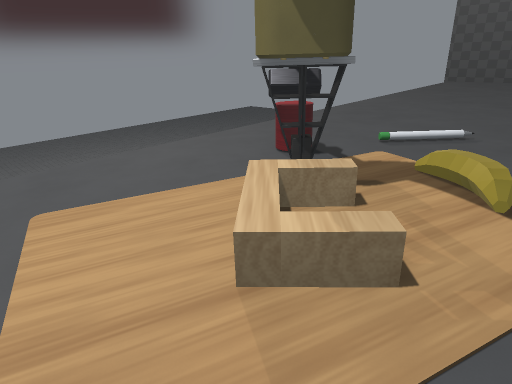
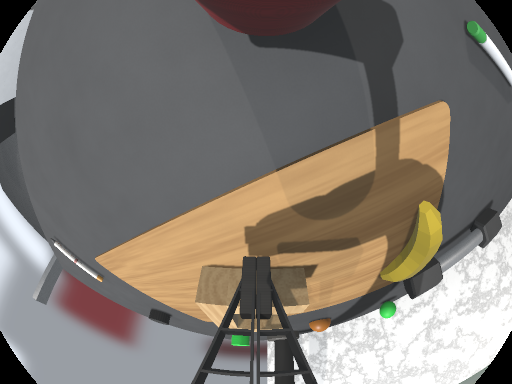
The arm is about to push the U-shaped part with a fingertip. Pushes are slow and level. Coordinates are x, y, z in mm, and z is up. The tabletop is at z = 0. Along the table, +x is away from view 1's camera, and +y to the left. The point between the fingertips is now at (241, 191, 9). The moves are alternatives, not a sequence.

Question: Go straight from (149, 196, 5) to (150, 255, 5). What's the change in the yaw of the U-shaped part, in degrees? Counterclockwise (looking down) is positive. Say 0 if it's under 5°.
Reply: 0

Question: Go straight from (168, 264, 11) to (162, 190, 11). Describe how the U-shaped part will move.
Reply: It slides, and turns clockwise by about 25° (seen from above).

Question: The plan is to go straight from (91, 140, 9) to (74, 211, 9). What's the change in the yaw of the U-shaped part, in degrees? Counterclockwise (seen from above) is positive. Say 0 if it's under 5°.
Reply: -34

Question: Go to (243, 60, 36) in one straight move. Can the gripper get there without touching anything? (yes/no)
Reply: yes

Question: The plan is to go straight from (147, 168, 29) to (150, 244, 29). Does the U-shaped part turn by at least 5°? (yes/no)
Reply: no

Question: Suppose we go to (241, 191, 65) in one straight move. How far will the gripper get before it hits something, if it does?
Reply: All the way

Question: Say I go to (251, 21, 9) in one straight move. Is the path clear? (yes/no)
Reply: no

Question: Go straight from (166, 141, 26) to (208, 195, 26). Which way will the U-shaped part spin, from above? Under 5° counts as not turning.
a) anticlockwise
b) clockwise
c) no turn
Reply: a

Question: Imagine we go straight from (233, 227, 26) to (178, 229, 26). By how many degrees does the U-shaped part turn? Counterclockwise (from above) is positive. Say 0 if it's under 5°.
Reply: 7

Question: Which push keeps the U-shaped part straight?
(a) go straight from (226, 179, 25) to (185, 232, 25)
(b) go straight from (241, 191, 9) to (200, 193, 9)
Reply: (b)

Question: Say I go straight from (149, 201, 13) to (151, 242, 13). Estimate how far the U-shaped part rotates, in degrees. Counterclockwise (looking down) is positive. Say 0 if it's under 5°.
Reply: 0

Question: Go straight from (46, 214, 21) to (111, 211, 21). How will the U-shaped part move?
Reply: It slides along with almost no turn.

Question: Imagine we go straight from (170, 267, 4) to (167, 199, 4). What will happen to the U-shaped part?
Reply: It slides, and turns clockwise by about 25° (seen from above).
